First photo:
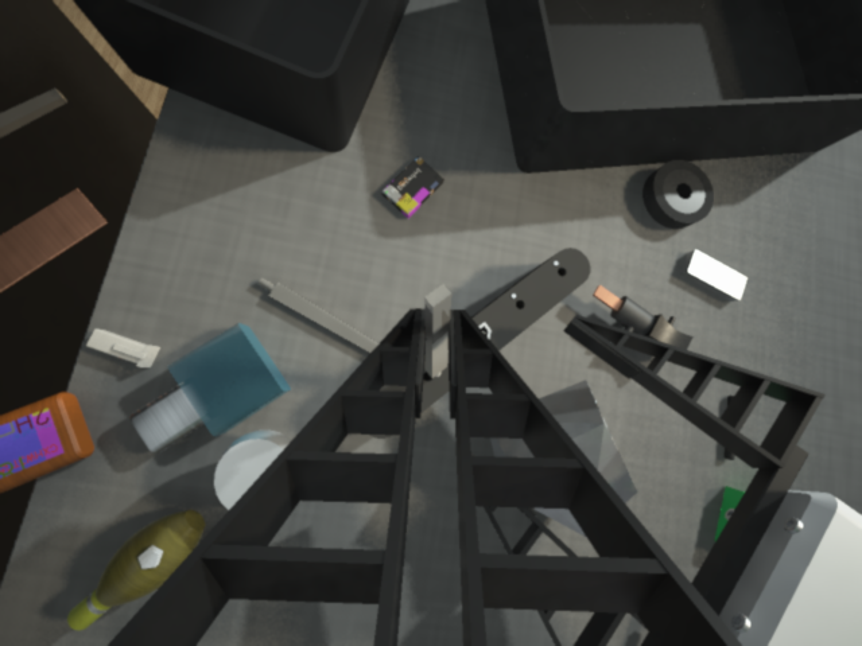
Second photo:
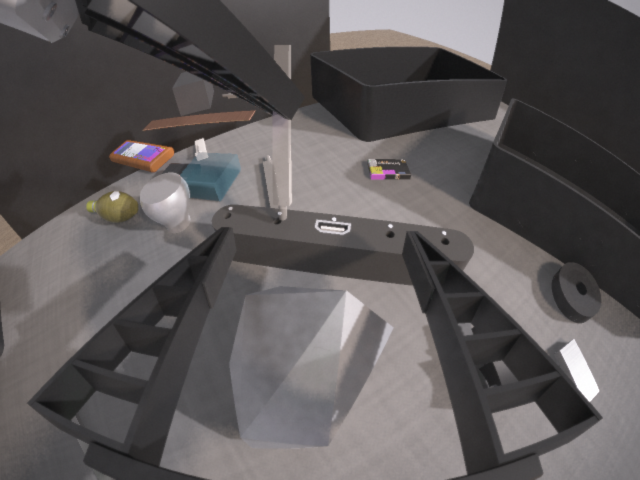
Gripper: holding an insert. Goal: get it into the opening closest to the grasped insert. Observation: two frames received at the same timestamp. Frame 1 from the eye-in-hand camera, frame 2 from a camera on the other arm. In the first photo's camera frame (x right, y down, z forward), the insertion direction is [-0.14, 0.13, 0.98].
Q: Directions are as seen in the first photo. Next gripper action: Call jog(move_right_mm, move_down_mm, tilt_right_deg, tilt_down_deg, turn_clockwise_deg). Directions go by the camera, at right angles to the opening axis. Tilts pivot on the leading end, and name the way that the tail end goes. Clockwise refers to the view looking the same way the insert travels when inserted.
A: jog(-3.2, 1.6, 8, 14, 0)
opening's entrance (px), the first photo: (428, 376)
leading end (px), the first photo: (436, 372)
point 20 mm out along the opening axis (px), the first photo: (435, 377)
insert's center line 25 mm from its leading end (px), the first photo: (436, 357)
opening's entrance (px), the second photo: (277, 221)
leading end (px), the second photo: (282, 218)
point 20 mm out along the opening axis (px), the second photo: (271, 190)
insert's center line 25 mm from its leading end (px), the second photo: (282, 170)
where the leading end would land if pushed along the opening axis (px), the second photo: (283, 222)
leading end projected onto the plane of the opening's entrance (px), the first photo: (435, 372)
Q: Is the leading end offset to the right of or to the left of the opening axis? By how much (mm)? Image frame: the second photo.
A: 3 mm right
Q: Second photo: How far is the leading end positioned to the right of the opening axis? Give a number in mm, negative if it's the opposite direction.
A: 3
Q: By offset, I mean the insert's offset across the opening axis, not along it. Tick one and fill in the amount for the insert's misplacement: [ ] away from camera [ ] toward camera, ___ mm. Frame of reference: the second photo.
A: Toward camera, 2 mm
